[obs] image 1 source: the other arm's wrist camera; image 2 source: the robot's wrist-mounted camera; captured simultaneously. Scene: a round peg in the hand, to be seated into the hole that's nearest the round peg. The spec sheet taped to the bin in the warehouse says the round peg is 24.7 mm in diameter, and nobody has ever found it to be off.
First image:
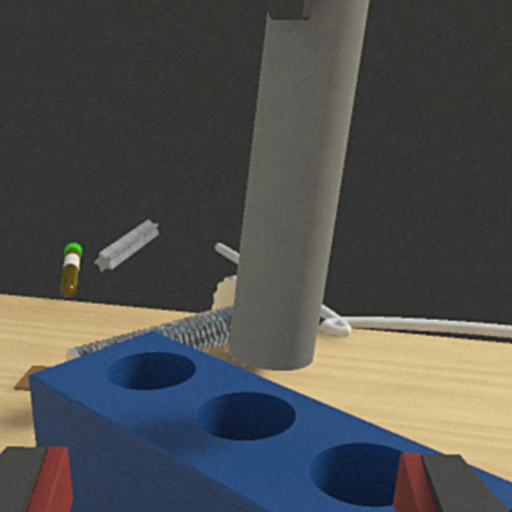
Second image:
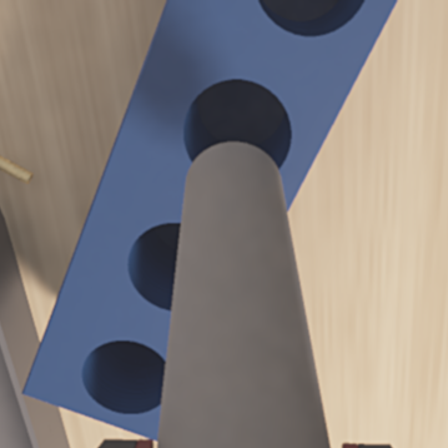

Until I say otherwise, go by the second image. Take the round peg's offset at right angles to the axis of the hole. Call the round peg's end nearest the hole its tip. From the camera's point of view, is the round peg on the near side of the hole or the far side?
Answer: The far side.
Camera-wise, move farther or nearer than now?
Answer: Nearer
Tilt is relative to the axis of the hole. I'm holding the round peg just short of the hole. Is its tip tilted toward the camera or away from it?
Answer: Toward the camera.
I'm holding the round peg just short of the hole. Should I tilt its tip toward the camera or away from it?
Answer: Away from the camera.
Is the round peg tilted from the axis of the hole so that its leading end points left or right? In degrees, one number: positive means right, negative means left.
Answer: -4
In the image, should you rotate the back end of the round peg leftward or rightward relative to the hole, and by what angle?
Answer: Leftward, 4°
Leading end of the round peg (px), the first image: [270, 352]
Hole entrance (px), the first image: [245, 414]
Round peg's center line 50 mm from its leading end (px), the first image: [294, 181]
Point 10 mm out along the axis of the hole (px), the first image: [245, 384]
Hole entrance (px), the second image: [237, 135]
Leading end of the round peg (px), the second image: [233, 188]
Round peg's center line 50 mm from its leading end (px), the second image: [238, 300]
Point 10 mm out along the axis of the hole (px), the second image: [236, 145]
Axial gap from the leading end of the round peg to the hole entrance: 21.8 mm
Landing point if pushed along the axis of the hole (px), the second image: [236, 164]
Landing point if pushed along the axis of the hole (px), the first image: [270, 419]
